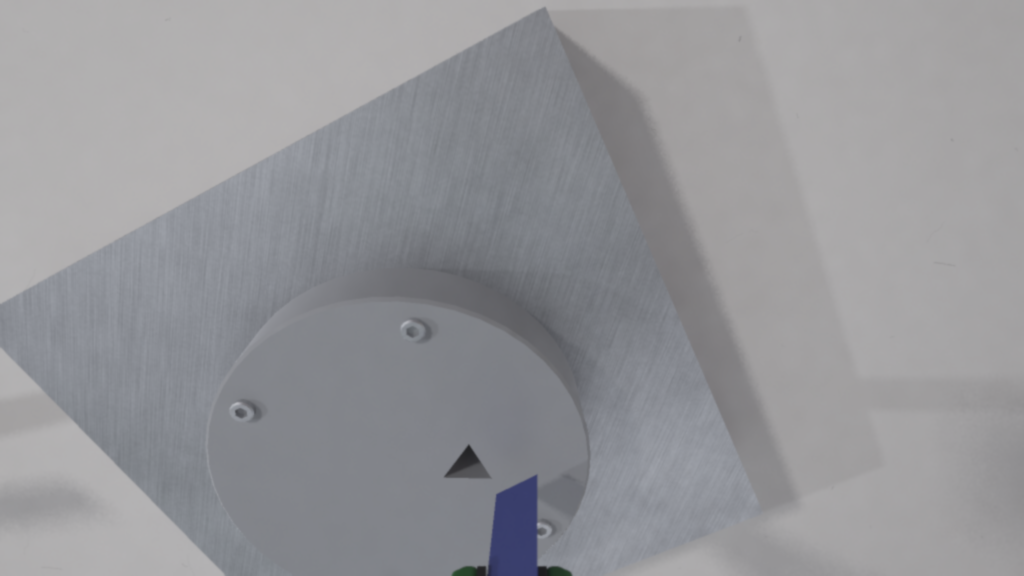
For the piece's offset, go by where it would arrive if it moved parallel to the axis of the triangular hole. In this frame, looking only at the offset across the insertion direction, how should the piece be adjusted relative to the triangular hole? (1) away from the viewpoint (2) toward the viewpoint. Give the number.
2
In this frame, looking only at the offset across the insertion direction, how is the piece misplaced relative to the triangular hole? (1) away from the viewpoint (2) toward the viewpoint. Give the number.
1
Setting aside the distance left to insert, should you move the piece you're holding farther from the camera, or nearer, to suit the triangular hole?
Nearer
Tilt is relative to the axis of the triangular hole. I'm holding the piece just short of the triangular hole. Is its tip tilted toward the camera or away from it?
Away from the camera.
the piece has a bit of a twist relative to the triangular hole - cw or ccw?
cw
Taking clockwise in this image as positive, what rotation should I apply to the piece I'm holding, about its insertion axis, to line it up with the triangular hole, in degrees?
-27°
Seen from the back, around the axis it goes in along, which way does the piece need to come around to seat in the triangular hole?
Counterclockwise
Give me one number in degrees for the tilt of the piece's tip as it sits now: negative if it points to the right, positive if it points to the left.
-4°
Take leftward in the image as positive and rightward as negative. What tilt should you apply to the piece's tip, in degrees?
4°
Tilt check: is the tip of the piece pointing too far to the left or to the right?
right
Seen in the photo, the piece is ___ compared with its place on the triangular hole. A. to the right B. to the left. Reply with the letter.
A
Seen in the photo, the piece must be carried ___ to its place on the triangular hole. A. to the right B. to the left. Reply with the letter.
B
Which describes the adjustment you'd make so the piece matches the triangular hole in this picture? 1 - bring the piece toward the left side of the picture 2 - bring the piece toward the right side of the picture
1
